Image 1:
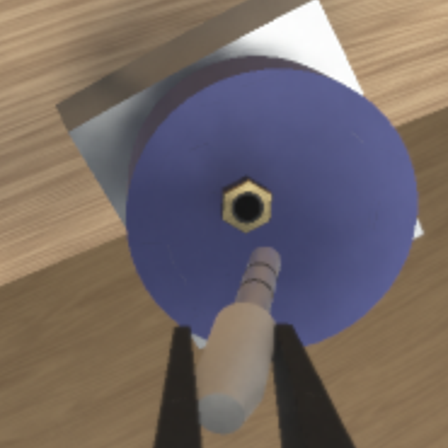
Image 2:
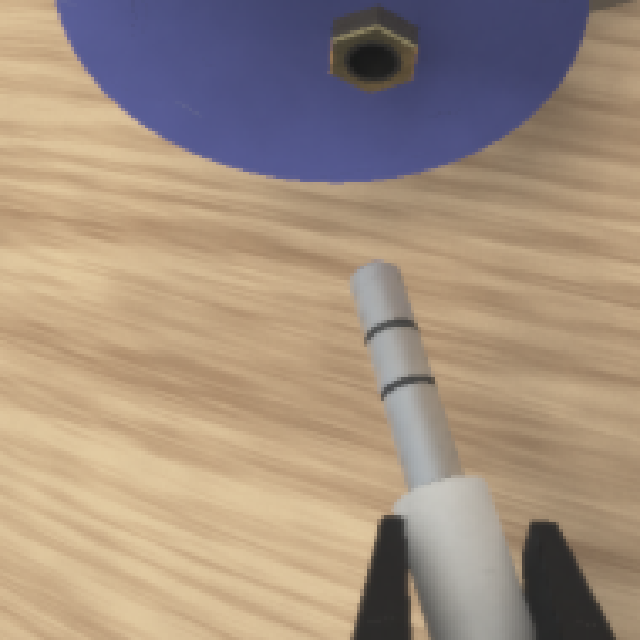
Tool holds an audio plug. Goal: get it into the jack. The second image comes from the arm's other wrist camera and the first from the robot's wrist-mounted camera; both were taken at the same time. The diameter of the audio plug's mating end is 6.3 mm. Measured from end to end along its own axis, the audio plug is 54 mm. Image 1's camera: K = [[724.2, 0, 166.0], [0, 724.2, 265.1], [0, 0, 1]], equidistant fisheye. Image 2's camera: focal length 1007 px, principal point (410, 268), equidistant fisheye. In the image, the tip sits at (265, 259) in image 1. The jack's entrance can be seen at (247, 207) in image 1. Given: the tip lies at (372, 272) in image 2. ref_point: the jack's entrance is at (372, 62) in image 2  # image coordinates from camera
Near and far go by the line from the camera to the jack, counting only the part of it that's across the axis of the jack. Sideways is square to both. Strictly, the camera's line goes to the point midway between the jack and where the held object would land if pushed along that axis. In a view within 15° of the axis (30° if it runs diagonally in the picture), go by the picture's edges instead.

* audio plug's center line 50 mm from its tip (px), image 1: (224, 398)
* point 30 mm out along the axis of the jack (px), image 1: (267, 250)
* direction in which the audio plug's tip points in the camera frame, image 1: [0.23, -0.40, 0.89]
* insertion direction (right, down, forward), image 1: [-0.04, -0.37, 0.93]
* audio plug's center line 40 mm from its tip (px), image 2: (466, 584)
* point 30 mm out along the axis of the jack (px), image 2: (363, 233)
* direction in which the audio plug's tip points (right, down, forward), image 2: [-0.26, -0.80, 0.55]
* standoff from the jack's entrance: 35.6 mm
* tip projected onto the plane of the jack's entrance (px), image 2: (382, 64)
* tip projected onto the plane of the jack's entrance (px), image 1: (242, 206)
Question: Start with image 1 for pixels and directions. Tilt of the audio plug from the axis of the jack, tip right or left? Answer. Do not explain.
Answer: right
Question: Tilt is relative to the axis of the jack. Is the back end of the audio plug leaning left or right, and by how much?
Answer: Left, 15.0°
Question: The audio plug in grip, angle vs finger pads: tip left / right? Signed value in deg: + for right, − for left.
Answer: 15.6
